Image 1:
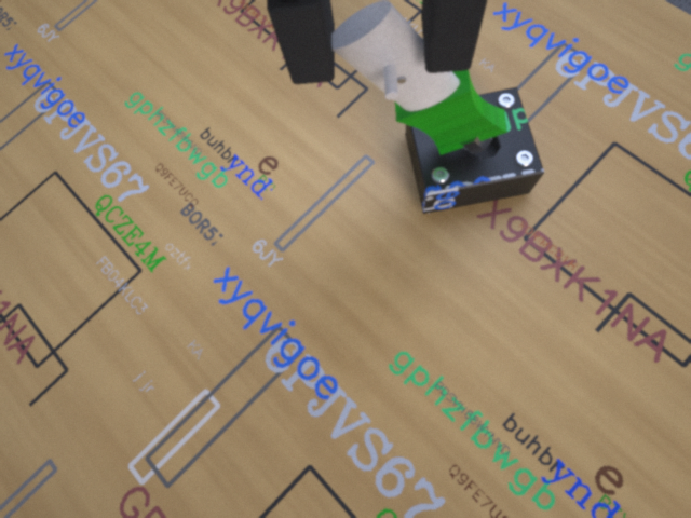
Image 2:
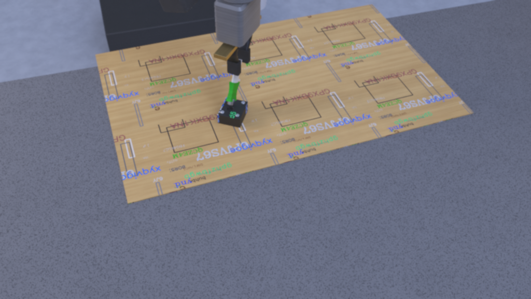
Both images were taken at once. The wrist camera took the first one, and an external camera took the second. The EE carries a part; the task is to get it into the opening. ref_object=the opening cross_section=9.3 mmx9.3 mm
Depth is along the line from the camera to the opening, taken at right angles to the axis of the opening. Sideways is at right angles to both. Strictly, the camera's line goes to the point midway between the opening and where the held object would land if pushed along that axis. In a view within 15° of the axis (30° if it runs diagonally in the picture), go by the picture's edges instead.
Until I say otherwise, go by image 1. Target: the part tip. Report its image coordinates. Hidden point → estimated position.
[478, 140]
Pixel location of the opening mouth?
[484, 144]
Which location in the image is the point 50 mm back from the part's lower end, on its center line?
[393, 59]
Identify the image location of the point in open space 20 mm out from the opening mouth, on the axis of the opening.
[499, 108]
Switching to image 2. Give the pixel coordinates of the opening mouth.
[230, 108]
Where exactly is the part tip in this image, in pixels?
[230, 104]
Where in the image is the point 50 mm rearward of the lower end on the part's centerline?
[237, 69]
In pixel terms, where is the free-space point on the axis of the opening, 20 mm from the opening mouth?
[229, 98]
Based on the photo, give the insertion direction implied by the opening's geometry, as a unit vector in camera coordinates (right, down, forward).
[-0.03, 0.67, 0.74]
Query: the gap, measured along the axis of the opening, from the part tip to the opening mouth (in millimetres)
5 mm
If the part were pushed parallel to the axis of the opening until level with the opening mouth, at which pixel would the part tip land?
[230, 107]
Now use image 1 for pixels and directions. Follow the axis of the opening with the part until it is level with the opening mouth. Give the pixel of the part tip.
[475, 148]
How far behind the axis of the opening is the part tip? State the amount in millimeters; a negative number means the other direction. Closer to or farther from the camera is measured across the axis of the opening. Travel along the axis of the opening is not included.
-2
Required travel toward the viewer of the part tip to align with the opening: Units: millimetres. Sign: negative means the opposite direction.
-2
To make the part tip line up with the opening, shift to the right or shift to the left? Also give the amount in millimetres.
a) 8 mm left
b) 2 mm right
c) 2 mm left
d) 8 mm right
b
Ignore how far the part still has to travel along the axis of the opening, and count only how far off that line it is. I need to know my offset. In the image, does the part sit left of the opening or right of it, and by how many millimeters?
Left of it, 2 mm
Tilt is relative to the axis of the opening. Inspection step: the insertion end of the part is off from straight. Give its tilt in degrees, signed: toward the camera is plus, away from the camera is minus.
-17°
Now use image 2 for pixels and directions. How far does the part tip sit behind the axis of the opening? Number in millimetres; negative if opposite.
3
